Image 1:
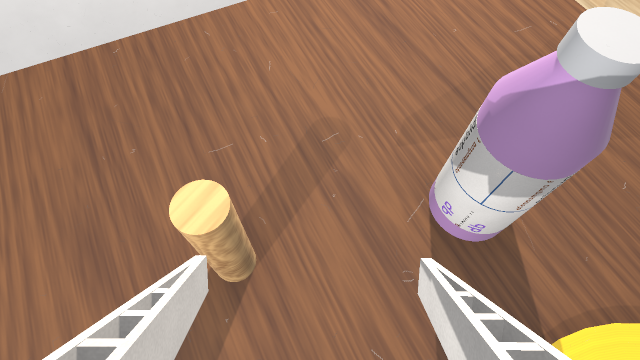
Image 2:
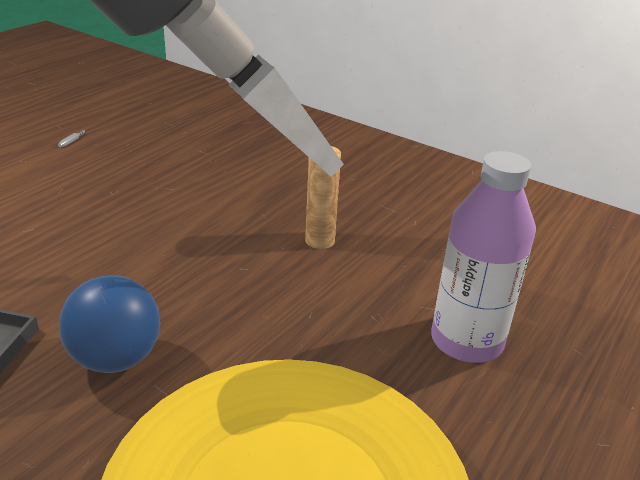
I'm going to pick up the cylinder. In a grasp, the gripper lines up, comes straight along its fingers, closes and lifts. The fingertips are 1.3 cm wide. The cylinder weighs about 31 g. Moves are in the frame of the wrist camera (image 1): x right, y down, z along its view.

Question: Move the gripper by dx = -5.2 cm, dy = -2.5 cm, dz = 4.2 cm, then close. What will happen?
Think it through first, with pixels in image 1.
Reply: Open fingertips: (115, 191) and (273, 194)
Their height above the table: 10.0 cm
Way in: clear.
Between the pads: nothing. They close 0.7 cm short of it.
Answer: The fingers miss it, and close on air.
